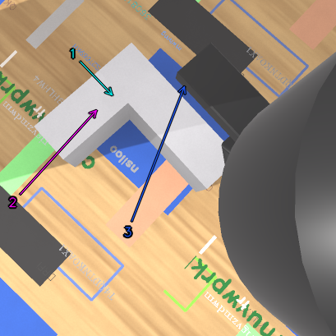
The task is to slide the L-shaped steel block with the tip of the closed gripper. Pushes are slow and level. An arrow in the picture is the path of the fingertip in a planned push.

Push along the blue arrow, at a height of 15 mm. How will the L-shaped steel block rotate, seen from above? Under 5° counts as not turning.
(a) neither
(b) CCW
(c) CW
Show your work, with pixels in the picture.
The push goes from (131, 221) to (184, 86).
In the picture, it goes mostly up.
The center of mass is at (138, 122).
The push's line passes right of the center of mass.
Pushing up, right of the center of mass, turns it counterclockwise.
Answer: b
